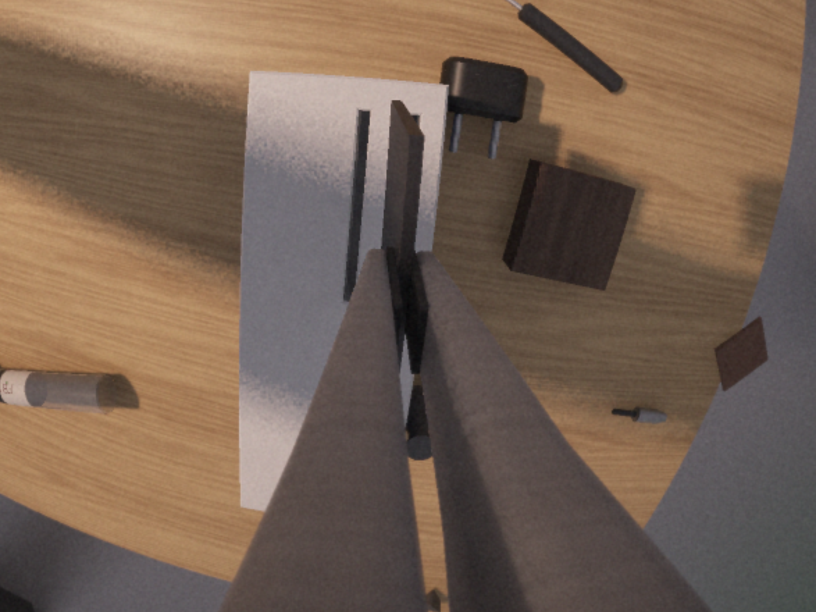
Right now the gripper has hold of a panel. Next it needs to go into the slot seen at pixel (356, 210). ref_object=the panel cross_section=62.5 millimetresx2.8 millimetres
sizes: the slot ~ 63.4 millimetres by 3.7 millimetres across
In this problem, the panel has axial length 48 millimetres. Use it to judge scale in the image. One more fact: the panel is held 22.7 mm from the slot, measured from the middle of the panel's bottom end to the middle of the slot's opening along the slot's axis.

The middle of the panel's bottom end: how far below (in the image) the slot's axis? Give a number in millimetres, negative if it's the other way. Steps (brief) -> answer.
Leading end at (388, 214), slot at (356, 210)
Gap along the axis ≈ 22.7 mm
Pushed straight in, it lands at (388, 199)
Its miss has a component of 11.6 px up in the image
Scale that way ≈ 3.09 px/mm
Offset = 11.6 / 3.09 = 3.8 mm
So: -3.8
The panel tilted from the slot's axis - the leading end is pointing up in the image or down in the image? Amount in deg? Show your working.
Leading end at (388, 214)
30 mm back along its center line: (395, 260)
If it were straight, that would be at (389, 243)
The difference has a component of 17.3 px down in the image
At about 4.4 px/mm, that's 17.3 / 4.4 = 3.9 mm
Its tail end leans asin(3.9 / 30) = 7° that way, so its leading end points up in the image
So: 7° up
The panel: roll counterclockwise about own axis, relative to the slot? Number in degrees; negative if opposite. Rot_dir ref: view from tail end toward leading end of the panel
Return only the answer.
2
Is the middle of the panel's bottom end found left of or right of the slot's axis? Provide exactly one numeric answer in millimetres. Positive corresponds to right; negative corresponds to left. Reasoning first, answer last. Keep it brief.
Leading end at (388, 214), slot at (356, 210)
Gap along the axis ≈ 22.7 mm
Pushed straight in, it lands at (388, 199)
Its miss has a component of 31.7 px right
Scale that way ≈ 3.15 px/mm
Offset = 31.7 / 3.15 = 10.1 mm
So: 10.1
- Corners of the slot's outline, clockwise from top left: (358, 109), (370, 110), (353, 302), (342, 301)
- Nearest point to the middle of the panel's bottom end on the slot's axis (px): (351, 226)
